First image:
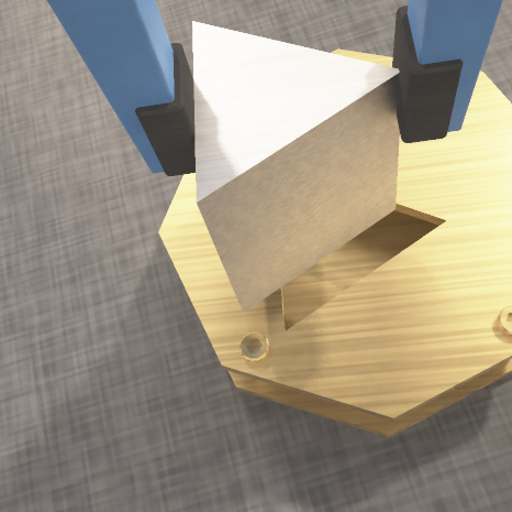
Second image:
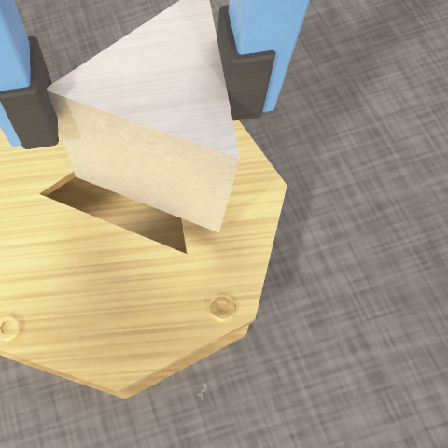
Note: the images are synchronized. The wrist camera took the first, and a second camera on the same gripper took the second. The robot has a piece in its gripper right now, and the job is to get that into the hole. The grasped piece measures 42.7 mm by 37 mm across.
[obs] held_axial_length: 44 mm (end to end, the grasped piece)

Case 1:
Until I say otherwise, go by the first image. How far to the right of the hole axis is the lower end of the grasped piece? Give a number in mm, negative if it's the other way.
-9.8
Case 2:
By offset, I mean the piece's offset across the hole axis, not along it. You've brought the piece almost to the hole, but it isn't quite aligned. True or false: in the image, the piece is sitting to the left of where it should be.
True
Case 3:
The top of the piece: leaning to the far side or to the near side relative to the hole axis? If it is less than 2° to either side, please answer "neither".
Far side
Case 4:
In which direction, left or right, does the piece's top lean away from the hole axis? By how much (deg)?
Left, 1°
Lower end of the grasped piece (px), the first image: [289, 223]
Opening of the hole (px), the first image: [332, 234]
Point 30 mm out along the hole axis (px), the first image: [327, 166]
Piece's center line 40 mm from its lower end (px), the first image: [265, 109]
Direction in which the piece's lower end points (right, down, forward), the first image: [0.16, 0.48, 0.86]
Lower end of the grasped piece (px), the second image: [162, 166]
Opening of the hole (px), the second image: [130, 183]
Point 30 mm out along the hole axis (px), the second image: [120, 128]
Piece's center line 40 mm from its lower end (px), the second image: [161, 85]
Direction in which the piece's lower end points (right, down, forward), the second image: [0.12, 0.34, 0.93]
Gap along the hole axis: 7.9 mm
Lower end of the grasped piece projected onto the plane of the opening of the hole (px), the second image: [163, 179]
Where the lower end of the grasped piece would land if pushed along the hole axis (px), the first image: [292, 239]
